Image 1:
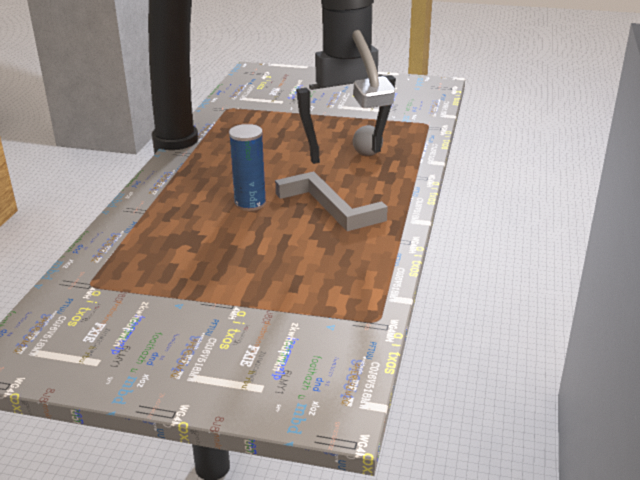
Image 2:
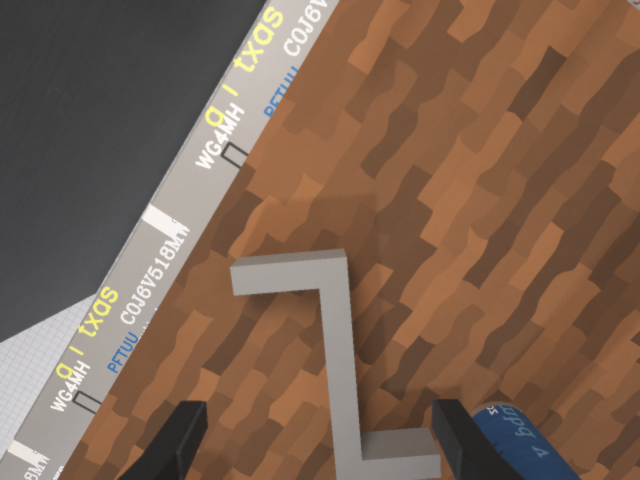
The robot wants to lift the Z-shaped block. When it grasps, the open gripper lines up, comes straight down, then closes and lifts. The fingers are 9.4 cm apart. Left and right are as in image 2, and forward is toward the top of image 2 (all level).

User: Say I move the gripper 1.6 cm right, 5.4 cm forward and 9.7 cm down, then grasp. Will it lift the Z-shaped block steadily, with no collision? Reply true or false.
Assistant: false

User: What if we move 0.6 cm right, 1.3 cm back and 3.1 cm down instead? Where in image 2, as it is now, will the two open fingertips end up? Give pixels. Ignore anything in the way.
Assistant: (240, 395) and (423, 394)

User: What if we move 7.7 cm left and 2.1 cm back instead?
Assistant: (31, 459) and (250, 457)
